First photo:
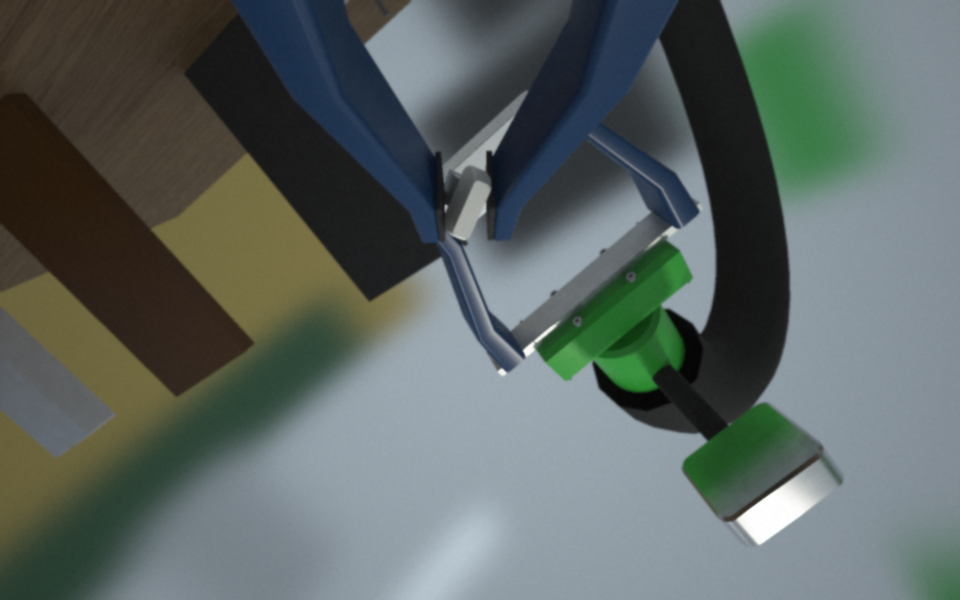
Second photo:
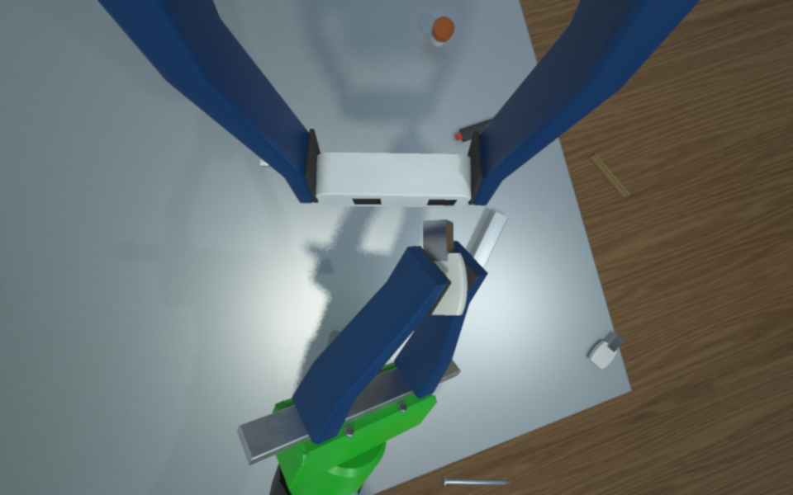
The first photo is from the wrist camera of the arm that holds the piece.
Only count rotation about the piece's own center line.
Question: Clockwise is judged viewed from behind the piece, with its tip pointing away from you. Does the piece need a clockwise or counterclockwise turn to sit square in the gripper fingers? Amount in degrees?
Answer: 26 degrees counterclockwise
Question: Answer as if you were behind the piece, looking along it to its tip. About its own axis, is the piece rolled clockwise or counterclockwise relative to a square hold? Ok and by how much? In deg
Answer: 26 degrees clockwise
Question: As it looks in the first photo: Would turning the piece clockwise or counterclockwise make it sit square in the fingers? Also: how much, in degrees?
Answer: 26 degrees counterclockwise
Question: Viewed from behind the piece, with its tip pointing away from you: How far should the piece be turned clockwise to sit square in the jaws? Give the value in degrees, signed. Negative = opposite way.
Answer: -26
